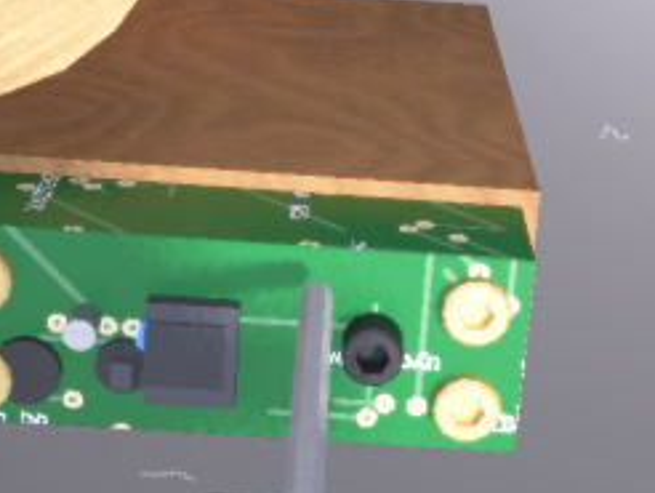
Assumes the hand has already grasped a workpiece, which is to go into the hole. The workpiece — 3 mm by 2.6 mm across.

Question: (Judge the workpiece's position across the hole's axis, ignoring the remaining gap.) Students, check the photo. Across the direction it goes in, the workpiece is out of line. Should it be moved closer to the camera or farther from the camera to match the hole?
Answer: Farther

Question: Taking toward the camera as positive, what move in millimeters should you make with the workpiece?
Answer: -7.2 mm

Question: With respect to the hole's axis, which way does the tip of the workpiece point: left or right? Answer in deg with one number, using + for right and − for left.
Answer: 0

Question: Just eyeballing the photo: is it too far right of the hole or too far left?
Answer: It's too far left.

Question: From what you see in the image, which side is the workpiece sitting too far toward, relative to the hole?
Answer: The left

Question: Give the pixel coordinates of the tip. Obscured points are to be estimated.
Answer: [316, 294]

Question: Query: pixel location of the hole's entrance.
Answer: [372, 359]

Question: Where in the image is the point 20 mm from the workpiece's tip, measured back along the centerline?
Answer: [311, 383]

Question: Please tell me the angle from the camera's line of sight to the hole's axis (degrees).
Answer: 24

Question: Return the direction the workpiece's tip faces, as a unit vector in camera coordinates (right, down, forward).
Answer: [-0.02, -0.34, 0.94]

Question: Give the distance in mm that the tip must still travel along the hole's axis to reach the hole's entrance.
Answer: 1.2 mm

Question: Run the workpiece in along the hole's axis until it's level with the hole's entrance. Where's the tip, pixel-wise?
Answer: [317, 289]

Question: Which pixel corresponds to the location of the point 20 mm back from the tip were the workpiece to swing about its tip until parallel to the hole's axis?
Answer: [310, 382]
